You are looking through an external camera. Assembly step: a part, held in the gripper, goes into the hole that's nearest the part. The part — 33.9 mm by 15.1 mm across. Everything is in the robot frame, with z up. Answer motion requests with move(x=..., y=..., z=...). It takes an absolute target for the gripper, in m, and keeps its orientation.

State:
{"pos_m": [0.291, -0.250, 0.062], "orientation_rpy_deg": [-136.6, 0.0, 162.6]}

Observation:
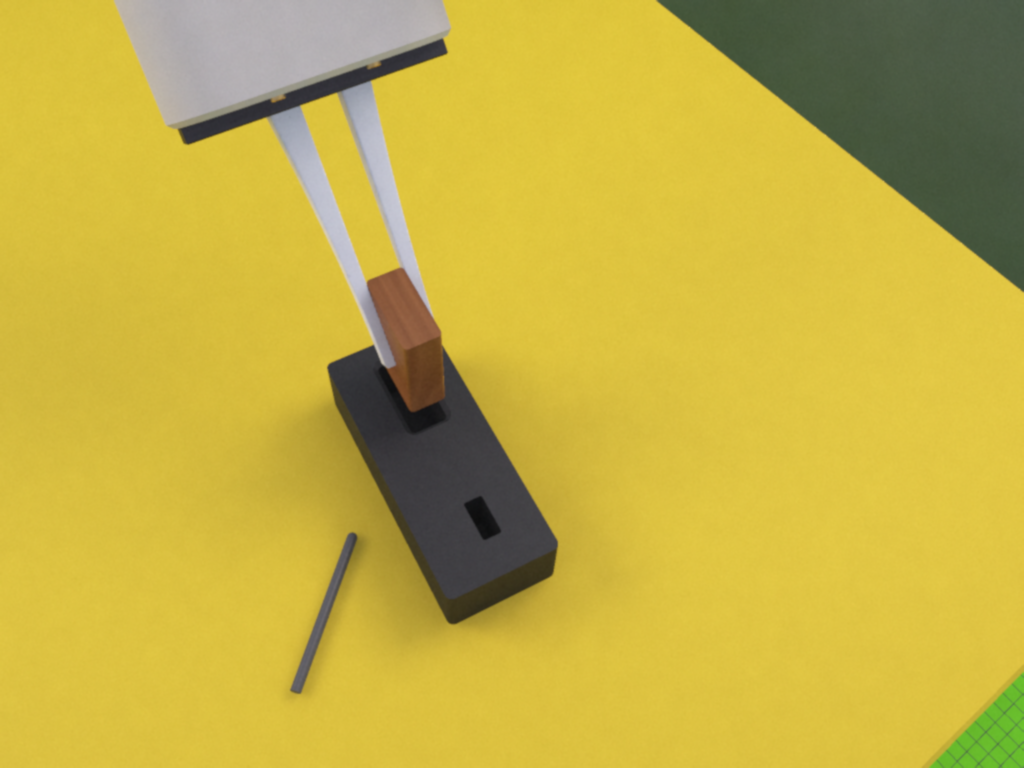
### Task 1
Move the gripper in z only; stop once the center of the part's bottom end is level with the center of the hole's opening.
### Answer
move(x=0.291, y=-0.250, z=0.047)
